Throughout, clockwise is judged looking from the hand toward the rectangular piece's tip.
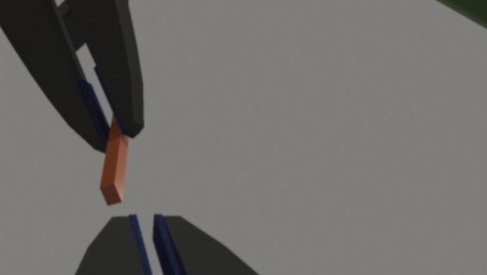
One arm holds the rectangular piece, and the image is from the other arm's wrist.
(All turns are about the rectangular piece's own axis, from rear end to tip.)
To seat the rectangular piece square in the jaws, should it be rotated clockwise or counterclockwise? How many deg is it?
19.8° clockwise
